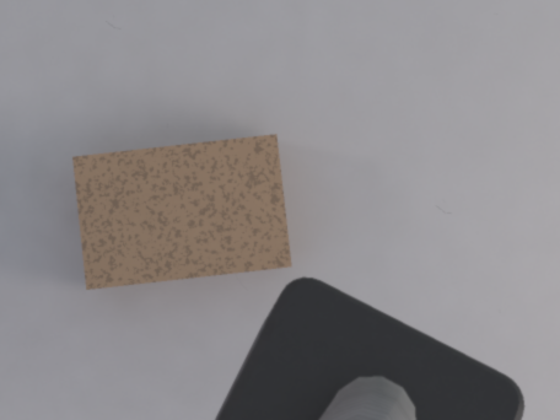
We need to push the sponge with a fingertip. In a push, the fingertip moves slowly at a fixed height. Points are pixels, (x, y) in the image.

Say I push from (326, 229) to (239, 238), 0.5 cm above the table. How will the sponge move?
It slides, and turns clockwise by about 10° (seen from above).

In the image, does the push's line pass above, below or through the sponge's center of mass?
Below it

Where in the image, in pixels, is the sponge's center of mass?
(183, 212)
